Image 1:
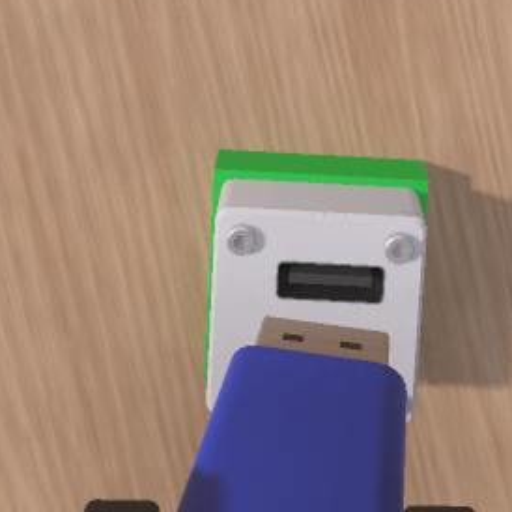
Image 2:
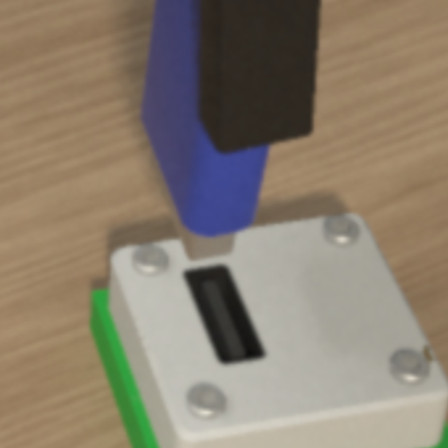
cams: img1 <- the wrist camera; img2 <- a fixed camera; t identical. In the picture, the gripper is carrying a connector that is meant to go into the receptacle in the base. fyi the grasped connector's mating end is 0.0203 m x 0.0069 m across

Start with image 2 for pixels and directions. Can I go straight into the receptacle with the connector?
No. Tilt the connector's rear end 3° left and 9° farther from the camera, pivoting on its tip. Shift the connector 6.6 mm right and 4.7 mm farther from the camera. Then guide it straight in.
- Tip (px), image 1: (325, 343)
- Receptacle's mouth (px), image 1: (330, 282)
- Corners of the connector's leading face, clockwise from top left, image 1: (263, 314), (389, 331), (388, 373), (262, 355)
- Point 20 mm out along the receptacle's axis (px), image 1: (334, 360)
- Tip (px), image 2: (190, 203)
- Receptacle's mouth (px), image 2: (223, 313)
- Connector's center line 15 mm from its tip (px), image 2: (201, 136)
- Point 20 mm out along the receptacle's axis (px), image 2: (233, 218)
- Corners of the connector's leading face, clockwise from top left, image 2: (147, 155), (191, 147), (234, 254), (188, 263)
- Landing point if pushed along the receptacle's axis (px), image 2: (178, 330)
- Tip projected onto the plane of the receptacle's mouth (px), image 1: (321, 243)
